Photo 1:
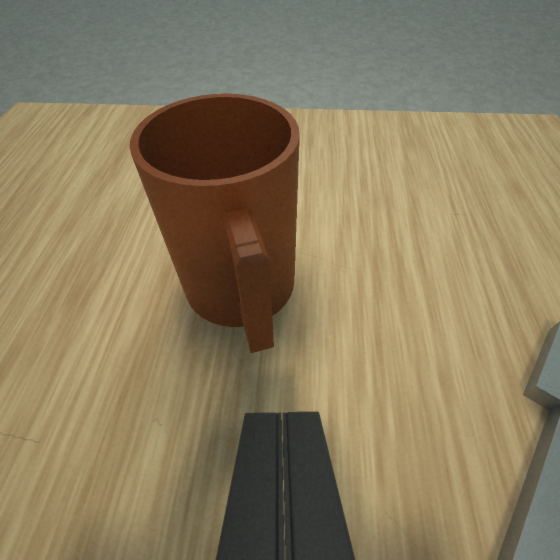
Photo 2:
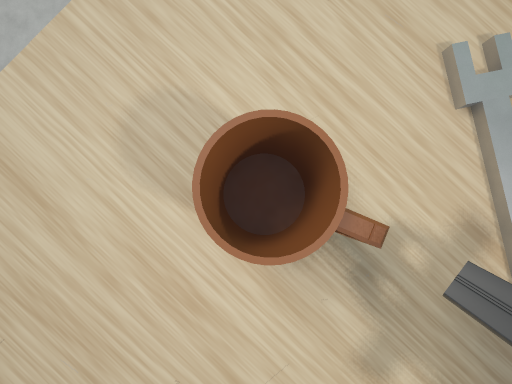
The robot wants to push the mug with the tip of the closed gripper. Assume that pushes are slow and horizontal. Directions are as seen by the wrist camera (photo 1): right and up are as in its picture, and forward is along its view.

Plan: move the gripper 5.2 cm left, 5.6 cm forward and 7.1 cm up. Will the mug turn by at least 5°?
Yes.

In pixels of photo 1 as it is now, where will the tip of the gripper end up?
[168, 224]

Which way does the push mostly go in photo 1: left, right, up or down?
up

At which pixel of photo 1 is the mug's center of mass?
[233, 237]

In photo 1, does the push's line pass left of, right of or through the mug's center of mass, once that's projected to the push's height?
Left of it

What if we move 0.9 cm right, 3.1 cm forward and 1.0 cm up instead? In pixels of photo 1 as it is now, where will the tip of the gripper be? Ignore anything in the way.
[306, 372]

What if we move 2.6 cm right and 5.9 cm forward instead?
[336, 377]

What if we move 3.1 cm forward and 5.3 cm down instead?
[281, 534]

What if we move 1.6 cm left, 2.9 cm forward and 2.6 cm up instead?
[240, 330]

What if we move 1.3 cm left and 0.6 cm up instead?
[240, 411]

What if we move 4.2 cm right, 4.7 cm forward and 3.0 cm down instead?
[378, 454]

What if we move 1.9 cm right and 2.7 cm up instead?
[343, 340]

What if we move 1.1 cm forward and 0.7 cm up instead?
[282, 396]
